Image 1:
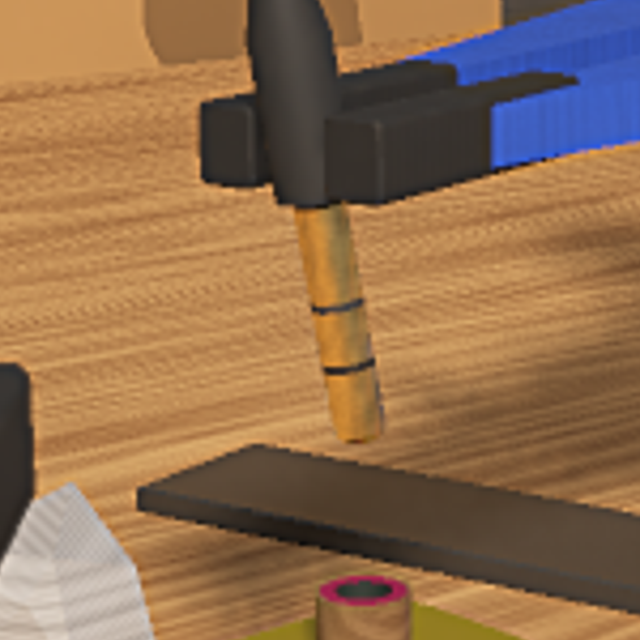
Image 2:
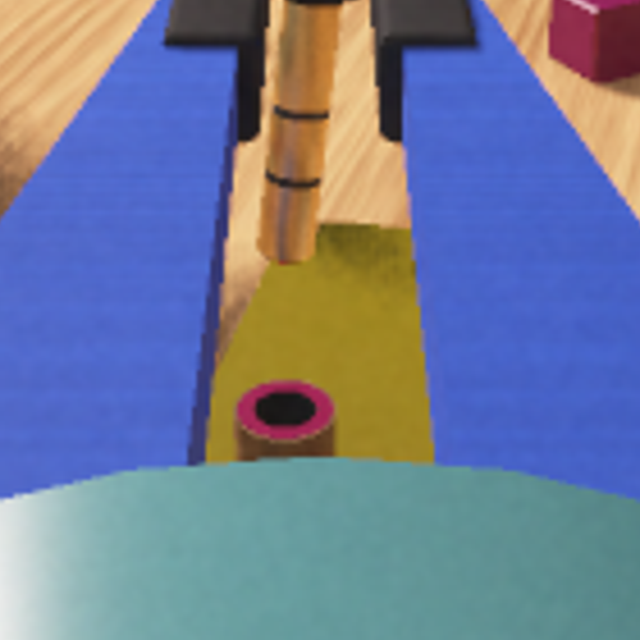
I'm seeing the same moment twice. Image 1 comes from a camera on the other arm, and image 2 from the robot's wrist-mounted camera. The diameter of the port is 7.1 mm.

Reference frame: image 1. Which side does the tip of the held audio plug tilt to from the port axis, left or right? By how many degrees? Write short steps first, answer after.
Tip at (361, 438)
50 mm back along its center line: (287, 28)
If it were straight, that would be at (357, 20)
The difference has a component of 69.8 px left
At about 8.72 px/mm, that's 69.8 / 8.72 = 8.0 mm
Its tail end leans asin(8.0 / 50) = 9° that way, so its tip points right
So: 9° right
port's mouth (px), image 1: (363, 590)
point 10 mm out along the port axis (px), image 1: (362, 511)
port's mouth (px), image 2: (285, 409)
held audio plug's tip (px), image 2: (284, 256)
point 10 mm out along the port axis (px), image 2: (284, 330)
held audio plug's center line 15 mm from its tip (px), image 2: (299, 125)
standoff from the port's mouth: 19.1 mm
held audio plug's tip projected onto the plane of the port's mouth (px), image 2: (285, 408)
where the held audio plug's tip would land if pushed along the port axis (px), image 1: (363, 590)

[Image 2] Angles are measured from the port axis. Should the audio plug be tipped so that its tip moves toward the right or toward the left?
Its tip should move toward the right.
